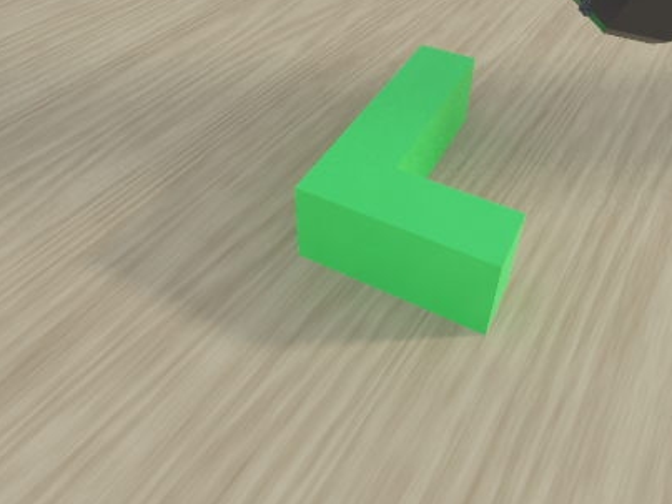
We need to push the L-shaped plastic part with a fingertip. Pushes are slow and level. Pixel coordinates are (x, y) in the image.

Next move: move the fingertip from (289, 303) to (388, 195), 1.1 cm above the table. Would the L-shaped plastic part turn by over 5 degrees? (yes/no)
no
